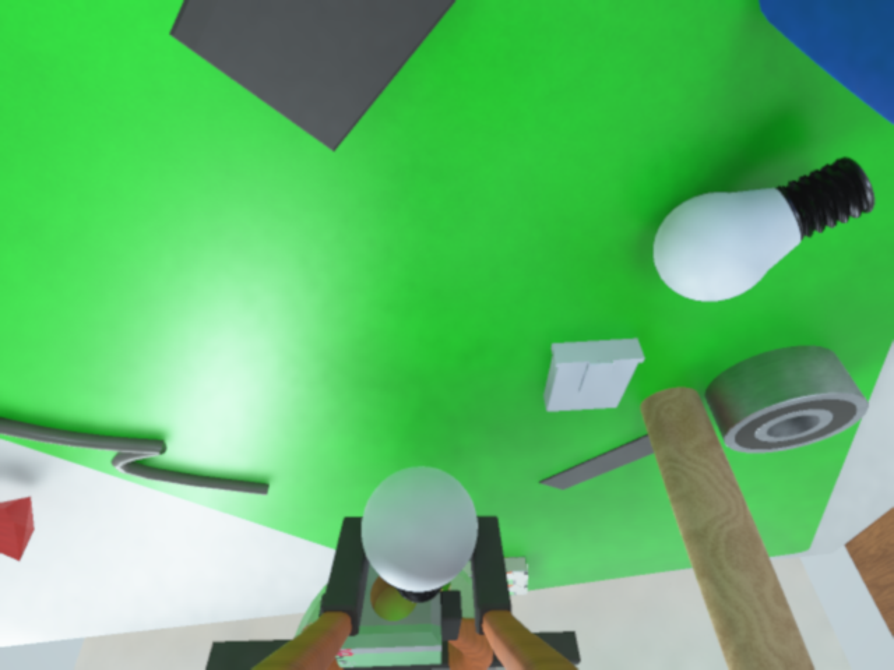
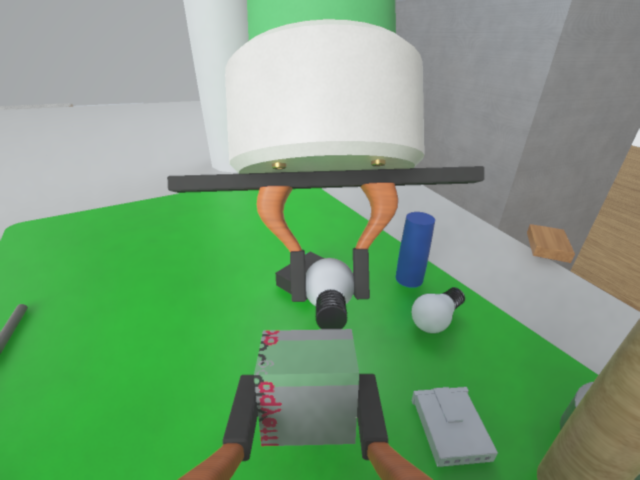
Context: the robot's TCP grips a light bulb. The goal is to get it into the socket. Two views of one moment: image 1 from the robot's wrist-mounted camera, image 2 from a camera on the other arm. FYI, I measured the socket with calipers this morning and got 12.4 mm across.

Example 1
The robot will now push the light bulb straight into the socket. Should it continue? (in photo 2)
No. Shift the light bulb 6.8 mm to the left and 1.2 mm away from the viewer. Then guide it straight in.
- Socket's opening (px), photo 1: [394, 593]
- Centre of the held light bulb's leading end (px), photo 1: [419, 576]
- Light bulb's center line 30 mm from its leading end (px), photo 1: [419, 515]
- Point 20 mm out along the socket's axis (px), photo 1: [389, 562]
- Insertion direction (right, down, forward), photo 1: [-0.02, 0.73, 0.69]
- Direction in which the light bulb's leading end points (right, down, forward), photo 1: [-0.04, 0.73, 0.69]
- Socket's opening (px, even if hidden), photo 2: [313, 353]
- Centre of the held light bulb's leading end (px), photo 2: [331, 319]
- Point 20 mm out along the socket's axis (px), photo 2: [312, 316]
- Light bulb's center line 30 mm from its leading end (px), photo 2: [329, 279]
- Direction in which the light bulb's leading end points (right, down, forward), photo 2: [0.00, 0.38, -0.92]
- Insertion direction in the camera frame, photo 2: [0.02, 0.39, -0.92]
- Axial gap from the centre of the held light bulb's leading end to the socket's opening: 15.7 mm
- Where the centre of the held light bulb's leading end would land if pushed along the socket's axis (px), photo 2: [334, 349]
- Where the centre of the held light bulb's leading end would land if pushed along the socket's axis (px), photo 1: [421, 599]
